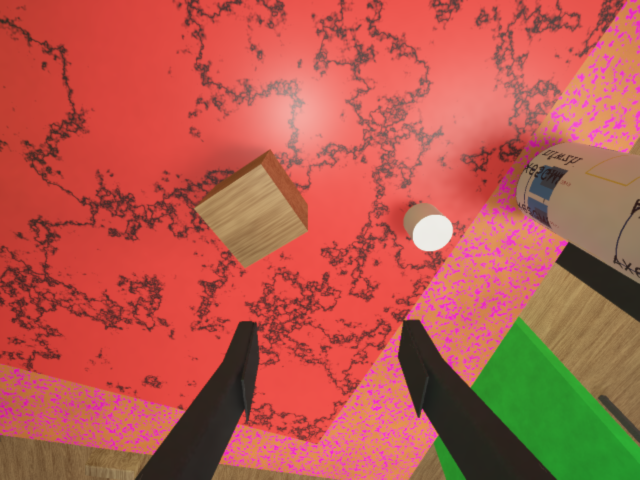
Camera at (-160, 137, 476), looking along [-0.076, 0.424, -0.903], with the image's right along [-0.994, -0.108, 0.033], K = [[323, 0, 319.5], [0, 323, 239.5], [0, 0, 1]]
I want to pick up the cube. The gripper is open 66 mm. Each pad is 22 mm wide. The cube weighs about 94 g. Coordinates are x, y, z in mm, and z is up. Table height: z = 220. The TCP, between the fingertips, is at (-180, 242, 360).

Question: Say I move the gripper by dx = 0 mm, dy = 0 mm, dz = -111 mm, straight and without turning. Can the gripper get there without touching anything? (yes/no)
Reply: no

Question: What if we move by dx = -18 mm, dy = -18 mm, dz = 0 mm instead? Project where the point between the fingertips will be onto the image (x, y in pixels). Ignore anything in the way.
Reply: (373, 311)

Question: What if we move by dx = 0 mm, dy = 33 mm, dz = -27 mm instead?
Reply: (320, 351)
